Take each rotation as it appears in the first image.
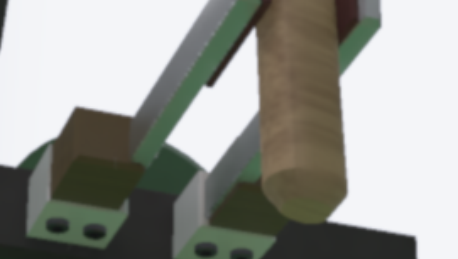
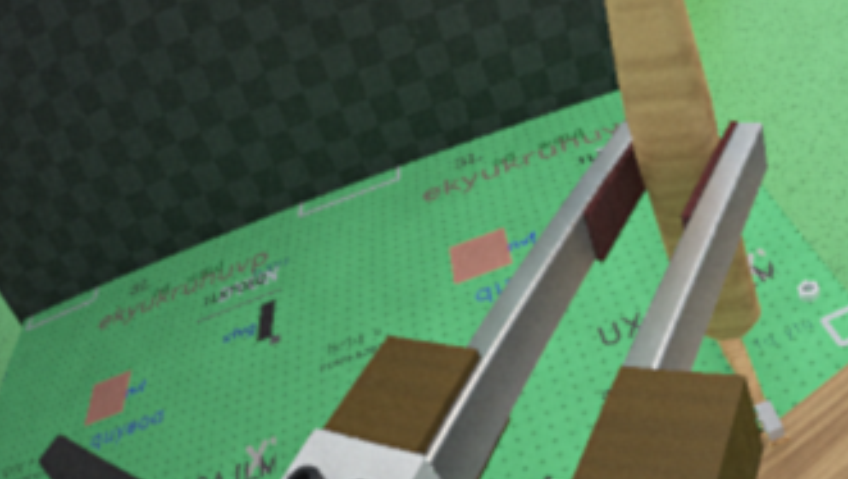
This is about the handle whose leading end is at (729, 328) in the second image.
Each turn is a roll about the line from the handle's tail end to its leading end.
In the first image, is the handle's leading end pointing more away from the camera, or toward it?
Toward

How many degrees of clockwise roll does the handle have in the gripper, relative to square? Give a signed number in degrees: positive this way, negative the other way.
13

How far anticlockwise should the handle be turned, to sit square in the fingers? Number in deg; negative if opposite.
13
